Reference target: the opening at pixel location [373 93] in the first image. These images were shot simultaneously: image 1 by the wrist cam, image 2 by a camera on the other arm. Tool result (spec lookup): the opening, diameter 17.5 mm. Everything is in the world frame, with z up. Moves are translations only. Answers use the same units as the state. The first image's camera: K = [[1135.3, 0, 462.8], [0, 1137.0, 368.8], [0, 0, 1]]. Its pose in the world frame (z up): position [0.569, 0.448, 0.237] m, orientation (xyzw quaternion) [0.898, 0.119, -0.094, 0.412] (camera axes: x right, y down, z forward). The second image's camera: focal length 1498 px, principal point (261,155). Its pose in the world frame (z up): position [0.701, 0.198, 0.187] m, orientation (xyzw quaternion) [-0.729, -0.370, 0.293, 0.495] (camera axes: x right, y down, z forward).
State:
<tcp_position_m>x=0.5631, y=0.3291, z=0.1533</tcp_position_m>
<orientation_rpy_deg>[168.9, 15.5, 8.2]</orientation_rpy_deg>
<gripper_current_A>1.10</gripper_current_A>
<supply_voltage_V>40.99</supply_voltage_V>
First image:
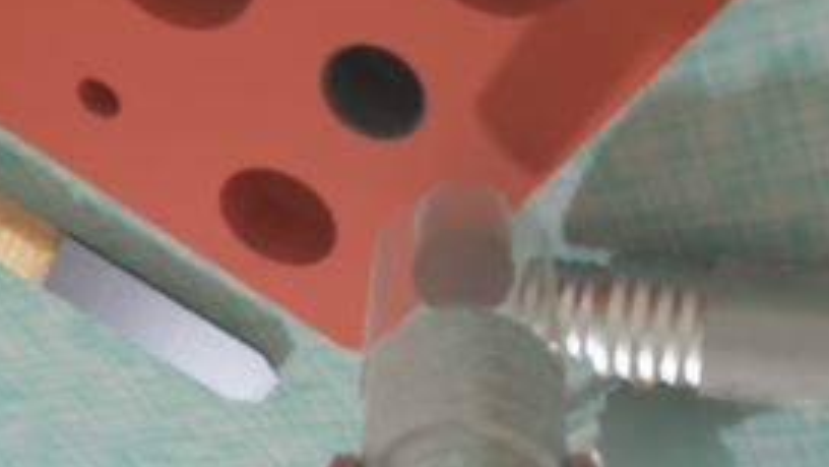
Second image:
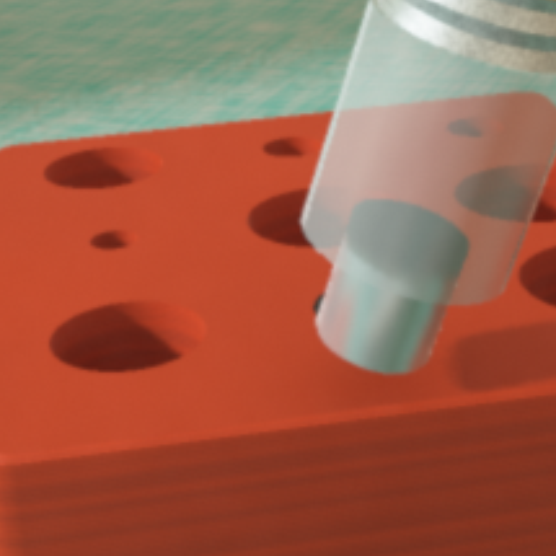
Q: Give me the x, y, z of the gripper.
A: x=0.5631, y=0.3291, z=0.1533

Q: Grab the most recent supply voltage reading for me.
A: 40.99 V

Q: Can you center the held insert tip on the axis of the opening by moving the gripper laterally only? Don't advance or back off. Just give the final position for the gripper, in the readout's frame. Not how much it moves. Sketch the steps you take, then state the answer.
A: Now at x=0.5631, y=0.3291, z=0.1533
Move by x=-0.0201, y=0.0157, z=0.0000
x: 0.5631 - 0.0201 = 0.5430
y: 0.3291 + 0.0157 = 0.3448
z: 0.1533 + 0.0000 = 0.1533
So: x=0.5430, y=0.3448, z=0.1533

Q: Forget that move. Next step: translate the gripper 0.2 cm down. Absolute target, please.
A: x=0.5631, y=0.3291, z=0.1513
